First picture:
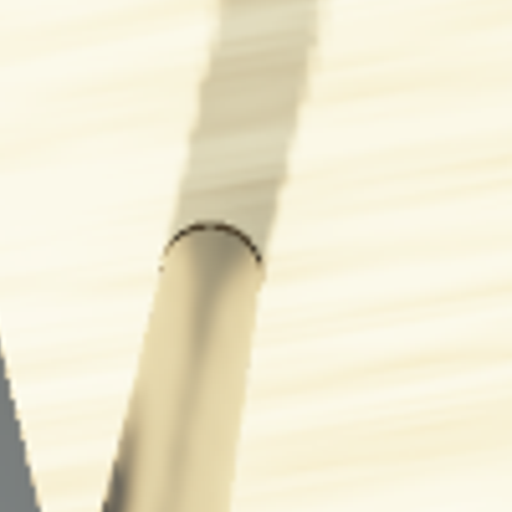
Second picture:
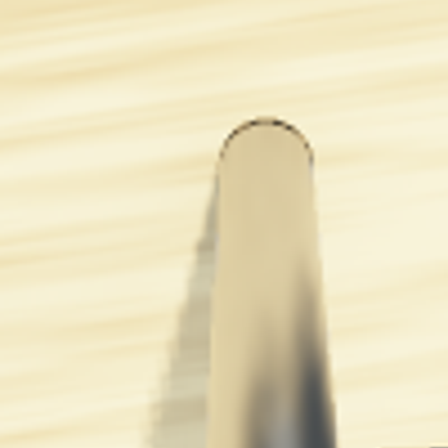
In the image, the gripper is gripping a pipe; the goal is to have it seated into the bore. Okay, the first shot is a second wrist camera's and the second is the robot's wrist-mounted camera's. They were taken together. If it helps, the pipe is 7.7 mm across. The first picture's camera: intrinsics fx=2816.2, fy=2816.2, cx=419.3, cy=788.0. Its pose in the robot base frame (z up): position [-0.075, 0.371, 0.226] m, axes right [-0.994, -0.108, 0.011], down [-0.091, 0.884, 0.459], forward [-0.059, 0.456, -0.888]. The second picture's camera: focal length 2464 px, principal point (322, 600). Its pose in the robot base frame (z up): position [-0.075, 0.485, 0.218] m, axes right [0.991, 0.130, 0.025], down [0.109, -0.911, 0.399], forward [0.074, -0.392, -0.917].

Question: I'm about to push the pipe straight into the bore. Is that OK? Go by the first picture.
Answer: Yes. It's lined up and straight, so slide it straight in.
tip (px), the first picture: (210, 278)
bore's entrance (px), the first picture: (211, 272)
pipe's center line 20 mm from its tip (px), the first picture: (194, 362)
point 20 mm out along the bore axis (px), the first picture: (196, 356)
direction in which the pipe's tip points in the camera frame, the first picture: [-0.01, -0.46, 0.89]
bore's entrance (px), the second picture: (266, 166)
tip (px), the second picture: (266, 170)
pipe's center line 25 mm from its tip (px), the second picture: (268, 252)
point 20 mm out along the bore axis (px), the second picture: (267, 228)
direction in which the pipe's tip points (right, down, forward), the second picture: [-0.03, -0.40, 0.92]
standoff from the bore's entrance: 1 mm
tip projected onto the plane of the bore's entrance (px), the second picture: (266, 165)
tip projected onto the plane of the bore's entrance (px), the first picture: (211, 272)
